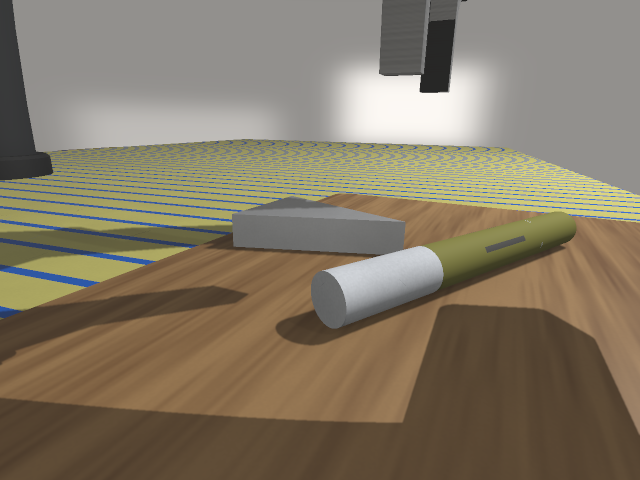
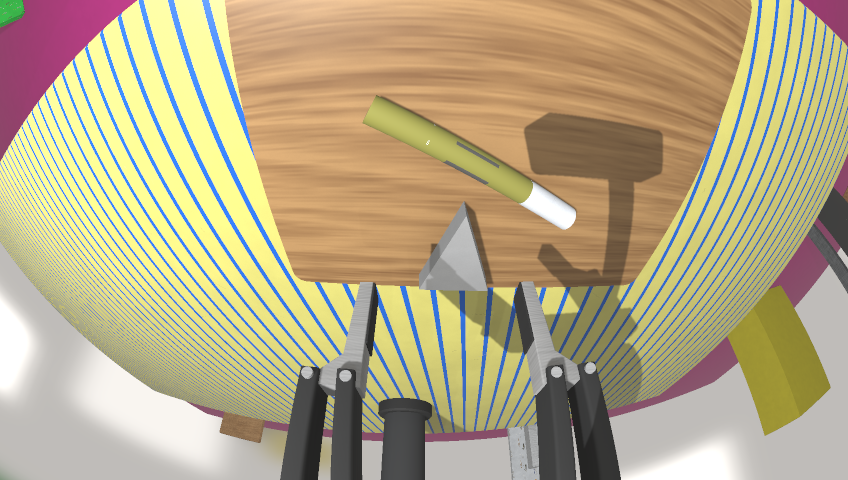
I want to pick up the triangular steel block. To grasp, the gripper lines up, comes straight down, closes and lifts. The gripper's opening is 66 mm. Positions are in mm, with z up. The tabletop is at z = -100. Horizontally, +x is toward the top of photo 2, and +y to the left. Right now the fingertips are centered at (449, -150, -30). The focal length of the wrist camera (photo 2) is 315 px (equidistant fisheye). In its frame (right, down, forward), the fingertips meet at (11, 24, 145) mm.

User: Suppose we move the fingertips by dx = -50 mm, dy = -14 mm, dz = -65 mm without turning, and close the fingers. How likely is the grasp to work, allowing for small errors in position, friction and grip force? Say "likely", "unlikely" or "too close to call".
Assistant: likely
